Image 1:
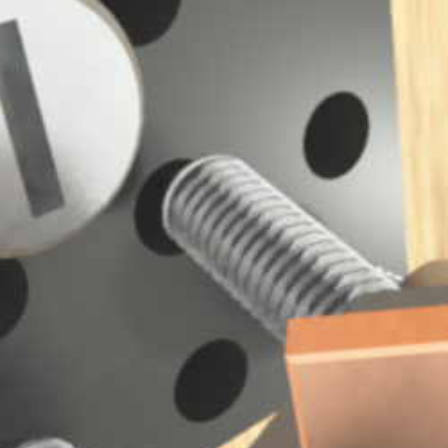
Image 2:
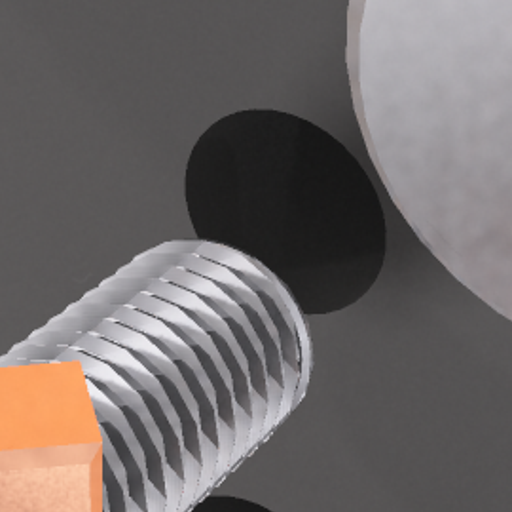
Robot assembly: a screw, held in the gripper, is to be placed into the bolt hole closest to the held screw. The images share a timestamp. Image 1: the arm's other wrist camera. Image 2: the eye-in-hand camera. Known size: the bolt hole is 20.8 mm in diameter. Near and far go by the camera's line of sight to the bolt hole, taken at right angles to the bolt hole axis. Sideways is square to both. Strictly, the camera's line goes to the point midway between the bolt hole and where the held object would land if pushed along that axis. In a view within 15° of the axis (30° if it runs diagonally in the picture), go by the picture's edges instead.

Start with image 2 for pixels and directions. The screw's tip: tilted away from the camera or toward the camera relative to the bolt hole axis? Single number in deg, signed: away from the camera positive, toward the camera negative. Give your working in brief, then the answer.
If it were straight, the screw would be seen about 44° from end-on
It's seen about 33° from end-on
Its rear end leans 44 - 33 = 11° toward the camera, so its tip points away from the camera
Answer: +11
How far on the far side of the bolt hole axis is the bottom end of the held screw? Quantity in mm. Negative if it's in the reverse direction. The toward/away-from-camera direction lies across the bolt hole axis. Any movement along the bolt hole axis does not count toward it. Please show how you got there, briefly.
Image 2: tip at (213, 337), bolt hole at (282, 213)
Image 1: tip at (205, 198), bolt hole at (177, 207)
Let g be the gap along the axis, d the offset away from image 2's camera, and s the offset downward in image 2
s ≈ 4.6 mm
In image 2 it looks 11.7 mm out along the axis: 0.66 g + 0.75 d - 0.01 s = 11.7
In image 1 it looks -4.0 mm across the axis (down is positive): -0.99 d + 0.12 s = -4.0
Solving: g = 12.6 mm, d = 4.6 mm
Answer: +4.6
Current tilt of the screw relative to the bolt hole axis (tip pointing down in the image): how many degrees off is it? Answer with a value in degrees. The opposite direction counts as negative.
0
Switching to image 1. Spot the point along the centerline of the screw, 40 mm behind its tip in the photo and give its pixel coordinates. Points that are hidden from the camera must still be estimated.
(328, 305)
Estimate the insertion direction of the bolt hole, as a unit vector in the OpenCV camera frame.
[-0.69, -0.33, 0.64]
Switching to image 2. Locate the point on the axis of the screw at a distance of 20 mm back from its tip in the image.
(109, 423)
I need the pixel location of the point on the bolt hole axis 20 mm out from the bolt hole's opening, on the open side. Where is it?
(160, 312)
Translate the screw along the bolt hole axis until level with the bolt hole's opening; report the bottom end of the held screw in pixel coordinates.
(286, 275)
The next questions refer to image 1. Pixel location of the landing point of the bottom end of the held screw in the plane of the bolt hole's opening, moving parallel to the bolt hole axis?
(168, 180)
